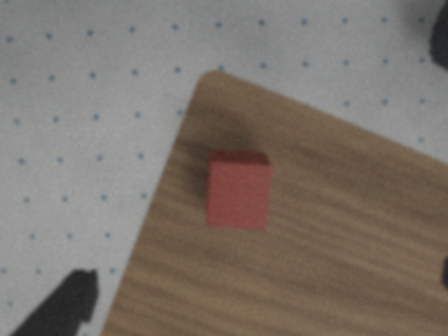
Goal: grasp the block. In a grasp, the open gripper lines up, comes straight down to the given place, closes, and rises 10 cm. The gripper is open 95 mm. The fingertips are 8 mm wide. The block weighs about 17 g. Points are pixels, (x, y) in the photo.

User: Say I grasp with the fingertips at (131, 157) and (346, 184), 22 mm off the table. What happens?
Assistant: It's held firmly, and lifts cleanly.
